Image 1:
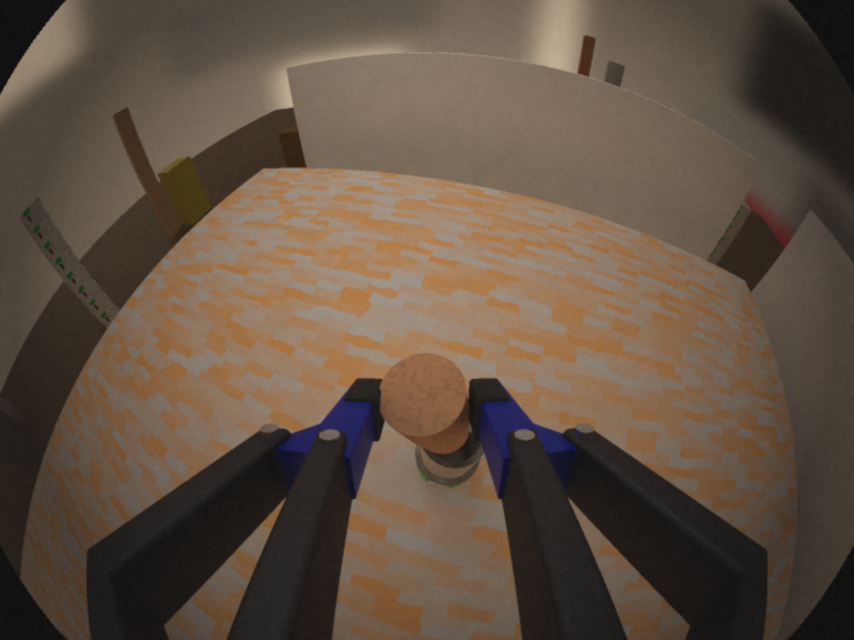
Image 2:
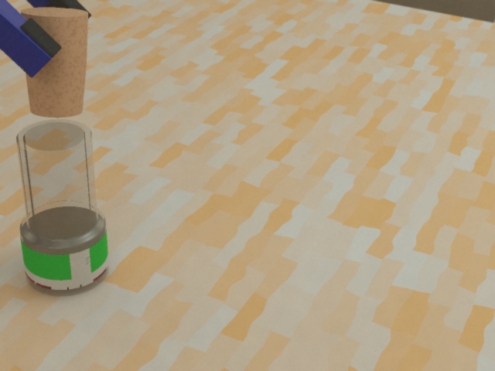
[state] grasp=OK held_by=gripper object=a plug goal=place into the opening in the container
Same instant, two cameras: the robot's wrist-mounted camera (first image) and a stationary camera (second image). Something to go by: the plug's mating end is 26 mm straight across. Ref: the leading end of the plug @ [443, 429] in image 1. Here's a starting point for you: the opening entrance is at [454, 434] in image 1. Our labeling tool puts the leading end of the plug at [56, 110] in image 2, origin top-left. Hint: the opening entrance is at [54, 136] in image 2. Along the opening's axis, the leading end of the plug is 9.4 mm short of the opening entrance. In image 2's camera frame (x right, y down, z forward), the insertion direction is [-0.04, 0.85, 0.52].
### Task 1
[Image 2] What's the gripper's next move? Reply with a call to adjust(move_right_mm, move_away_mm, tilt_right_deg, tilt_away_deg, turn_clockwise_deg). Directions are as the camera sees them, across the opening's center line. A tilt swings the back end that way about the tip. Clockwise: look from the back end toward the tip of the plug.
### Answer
adjust(-2.1, -5.4, -4, -11, 0)
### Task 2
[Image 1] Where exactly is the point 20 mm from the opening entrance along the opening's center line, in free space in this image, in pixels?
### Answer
[459, 421]
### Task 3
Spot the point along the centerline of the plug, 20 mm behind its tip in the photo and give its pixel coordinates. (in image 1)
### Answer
[434, 415]
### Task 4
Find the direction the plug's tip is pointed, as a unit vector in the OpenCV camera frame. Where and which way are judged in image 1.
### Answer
[0.21, 0.58, 0.79]
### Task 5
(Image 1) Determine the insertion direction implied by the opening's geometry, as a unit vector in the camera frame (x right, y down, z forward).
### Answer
[0.00, 0.60, 0.80]
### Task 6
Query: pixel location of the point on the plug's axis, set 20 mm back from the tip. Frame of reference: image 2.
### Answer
[55, 65]
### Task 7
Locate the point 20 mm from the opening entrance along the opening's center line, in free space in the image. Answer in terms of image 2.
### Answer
[50, 94]
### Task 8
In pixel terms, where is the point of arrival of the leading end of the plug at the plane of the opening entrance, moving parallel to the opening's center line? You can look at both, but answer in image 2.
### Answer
[58, 130]
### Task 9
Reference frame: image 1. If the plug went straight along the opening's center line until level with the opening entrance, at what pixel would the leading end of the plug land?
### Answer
[442, 434]
